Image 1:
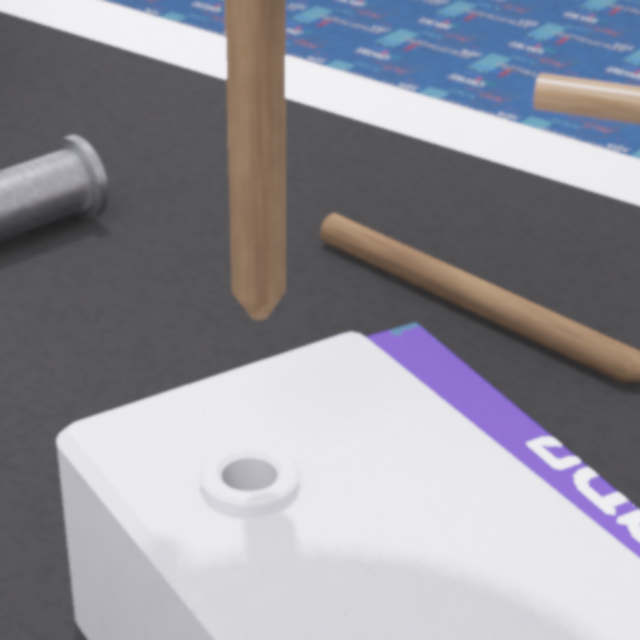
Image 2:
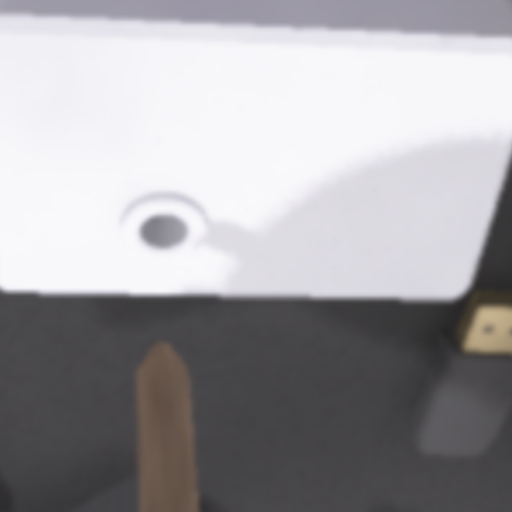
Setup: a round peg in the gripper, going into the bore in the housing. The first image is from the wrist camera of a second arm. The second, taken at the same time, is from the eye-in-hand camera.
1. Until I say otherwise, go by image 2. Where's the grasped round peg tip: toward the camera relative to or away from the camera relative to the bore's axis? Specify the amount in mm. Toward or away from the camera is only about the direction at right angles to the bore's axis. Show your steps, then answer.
Image 2: tip at [161, 348], bore at [163, 234]
Image 1: tip at [259, 315], bore at [249, 471]
Let g be the gap along the axis, d the offset away from image 2's camera, and s the offset to the right in image 2
s ≈ -0.4 mm
In image 2 it looks 13.0 mm out along the axis: 0.7 g + 0.71 d = 13.0
In image 1 it looks 17.0 mm out along the axis: 0.8 g - 0.33 d - 0.51 s = 17.0
Solving: g = 20.3 mm, d = -1.7 mm
So: toward, 1.7 mm
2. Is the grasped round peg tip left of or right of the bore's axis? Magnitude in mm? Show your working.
Tip at [161, 348], bore at [163, 234]
Gap along the axis ≈ 20.3 mm
Pushed straight in, it lands at [160, 224]
Its miss has a component of 3.1 px left
Scale that way ≈ 7.59 px/mm
Offset = 3.1 / 7.59 = 0.4 mm
So: left, 0.4 mm
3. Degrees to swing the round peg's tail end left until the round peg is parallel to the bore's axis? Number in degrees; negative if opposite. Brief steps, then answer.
Tip at [161, 348]
10 mm back along its center line: [164, 424]
If it were straight, that would be at [161, 423]
The difference has a component of 3.8 px right
At about 9.3 px/mm, that's 3.8 / 9.3 = 0.4 mm
Its tail end leans asin(0.4 / 10) = 2° that way, so its tip points left
So: 2
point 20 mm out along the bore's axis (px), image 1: [247, 324]
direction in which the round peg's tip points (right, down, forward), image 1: [0.01, 0.81, 0.59]
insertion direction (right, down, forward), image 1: [0.00, 0.84, 0.55]
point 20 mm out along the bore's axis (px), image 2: [164, 356]
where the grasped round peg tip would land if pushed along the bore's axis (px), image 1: [260, 463]
